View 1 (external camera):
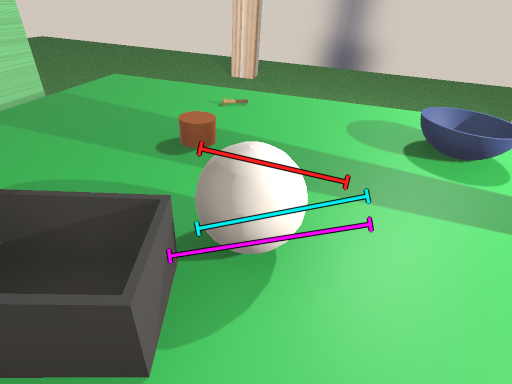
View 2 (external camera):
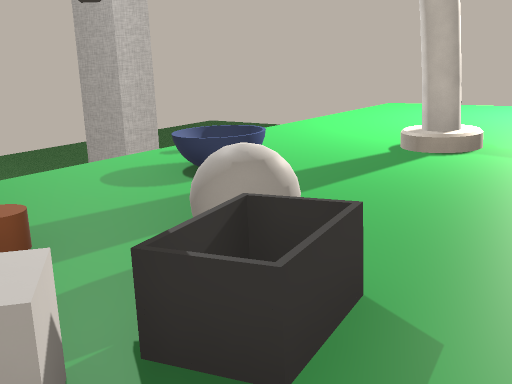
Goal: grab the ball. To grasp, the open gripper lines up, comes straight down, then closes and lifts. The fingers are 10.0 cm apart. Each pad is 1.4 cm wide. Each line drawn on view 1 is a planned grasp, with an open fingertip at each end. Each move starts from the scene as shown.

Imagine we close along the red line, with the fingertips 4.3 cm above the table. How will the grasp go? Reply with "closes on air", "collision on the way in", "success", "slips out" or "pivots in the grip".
slips out

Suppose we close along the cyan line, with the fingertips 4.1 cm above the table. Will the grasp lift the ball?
No.

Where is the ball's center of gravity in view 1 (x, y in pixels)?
[251, 197]
